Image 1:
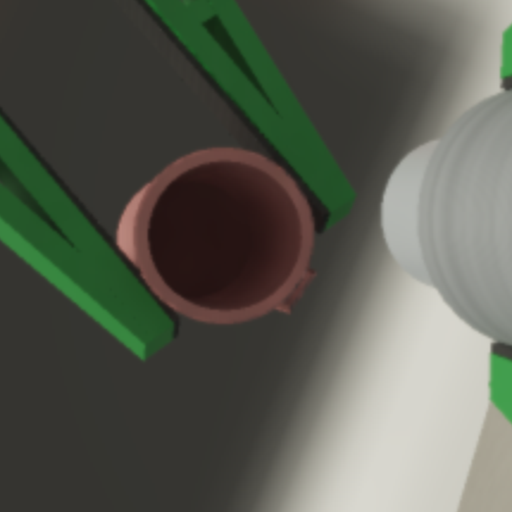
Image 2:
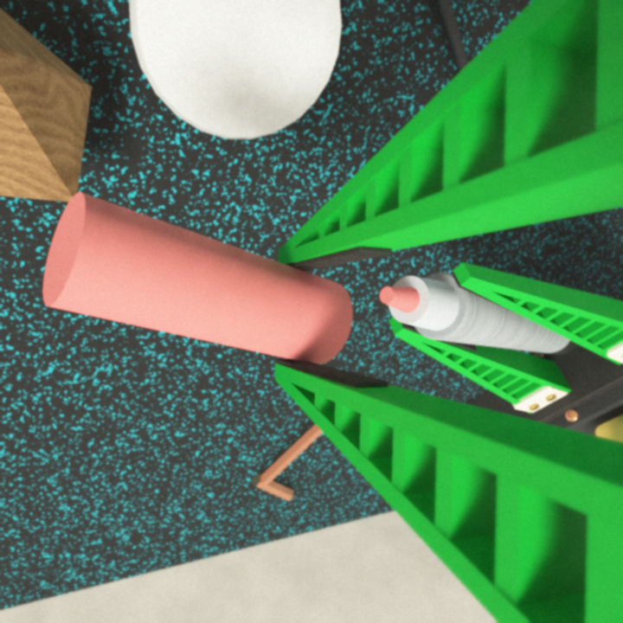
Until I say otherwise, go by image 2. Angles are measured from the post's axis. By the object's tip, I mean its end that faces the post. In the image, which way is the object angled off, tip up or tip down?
Tip down
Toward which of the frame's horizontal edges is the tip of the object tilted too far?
Toward the bottom edge
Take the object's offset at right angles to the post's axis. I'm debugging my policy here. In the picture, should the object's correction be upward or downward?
Upward
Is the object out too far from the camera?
No
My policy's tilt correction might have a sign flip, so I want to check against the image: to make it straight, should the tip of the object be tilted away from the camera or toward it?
The tip should be tilted away from the camera.
